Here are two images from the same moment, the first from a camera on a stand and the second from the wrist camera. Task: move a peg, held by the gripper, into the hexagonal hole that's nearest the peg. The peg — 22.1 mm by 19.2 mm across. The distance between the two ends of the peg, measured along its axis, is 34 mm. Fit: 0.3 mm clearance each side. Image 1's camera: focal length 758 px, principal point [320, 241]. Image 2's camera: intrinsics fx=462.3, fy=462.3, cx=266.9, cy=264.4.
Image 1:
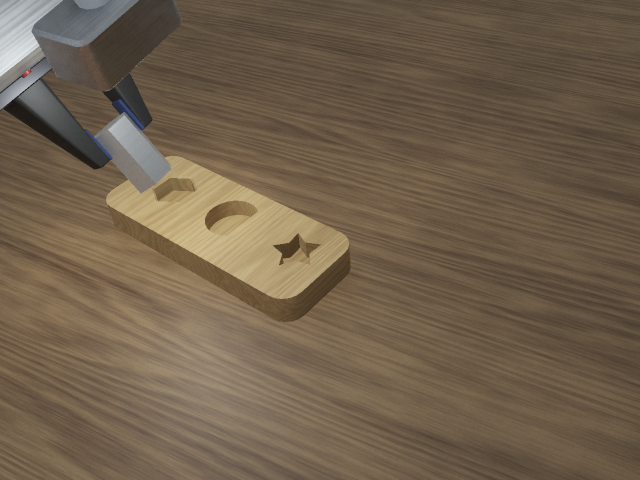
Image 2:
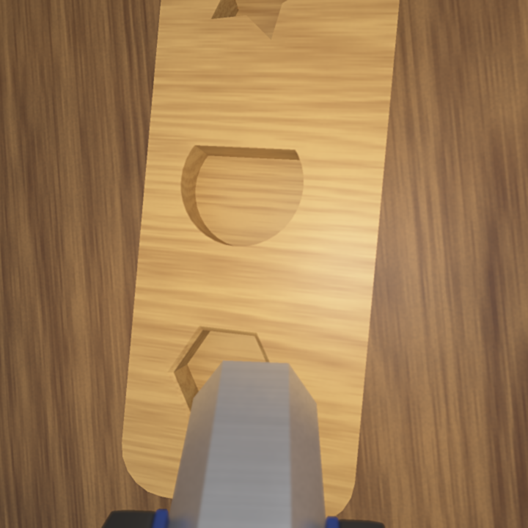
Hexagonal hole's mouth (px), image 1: [174, 188]
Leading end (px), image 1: [155, 178]
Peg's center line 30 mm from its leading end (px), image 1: [114, 131]
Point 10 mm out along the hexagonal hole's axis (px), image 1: [170, 172]
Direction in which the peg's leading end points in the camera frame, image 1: [0.58, 0.72, 0.38]
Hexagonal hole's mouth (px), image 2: [223, 380]
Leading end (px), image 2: [254, 400]
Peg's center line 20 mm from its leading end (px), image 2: [247, 510]
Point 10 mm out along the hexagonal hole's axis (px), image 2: [208, 393]
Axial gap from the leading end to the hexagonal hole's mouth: 12.6 mm
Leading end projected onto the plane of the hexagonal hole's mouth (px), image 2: [267, 383]
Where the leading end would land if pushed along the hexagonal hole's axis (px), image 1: [161, 198]
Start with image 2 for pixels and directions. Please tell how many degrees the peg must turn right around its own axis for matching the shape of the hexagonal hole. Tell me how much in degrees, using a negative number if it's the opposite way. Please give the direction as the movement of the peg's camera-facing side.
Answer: 0
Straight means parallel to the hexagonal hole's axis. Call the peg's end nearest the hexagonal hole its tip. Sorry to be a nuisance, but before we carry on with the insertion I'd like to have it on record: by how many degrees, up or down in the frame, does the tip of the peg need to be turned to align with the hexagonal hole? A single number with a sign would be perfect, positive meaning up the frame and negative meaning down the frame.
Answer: -33°
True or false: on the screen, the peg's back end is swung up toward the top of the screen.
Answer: False
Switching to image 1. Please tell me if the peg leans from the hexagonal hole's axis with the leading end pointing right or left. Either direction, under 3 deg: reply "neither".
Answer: Right
